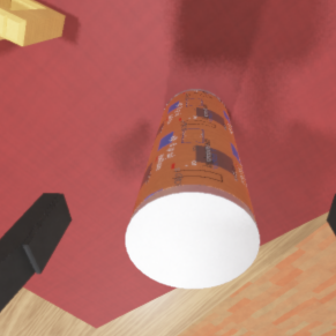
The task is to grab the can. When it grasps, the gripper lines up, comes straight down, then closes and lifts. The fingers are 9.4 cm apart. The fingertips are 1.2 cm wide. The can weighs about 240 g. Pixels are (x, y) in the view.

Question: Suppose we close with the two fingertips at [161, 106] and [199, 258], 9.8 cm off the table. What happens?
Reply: It's held firmly, and lifts cleanly.
